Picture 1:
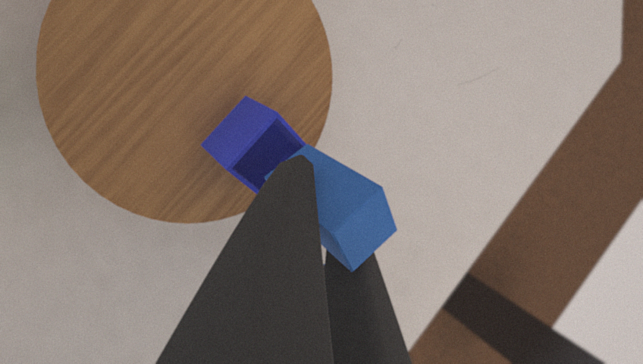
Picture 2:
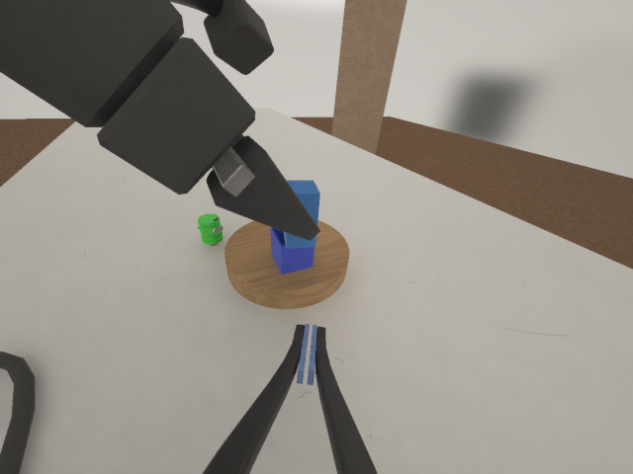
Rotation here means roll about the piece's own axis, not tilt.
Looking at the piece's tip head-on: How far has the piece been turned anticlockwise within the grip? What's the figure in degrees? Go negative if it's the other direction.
16

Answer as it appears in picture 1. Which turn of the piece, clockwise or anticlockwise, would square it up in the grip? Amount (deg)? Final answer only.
Anticlockwise, 16 degrees

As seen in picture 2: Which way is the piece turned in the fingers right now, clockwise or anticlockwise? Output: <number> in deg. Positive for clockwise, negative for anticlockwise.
16
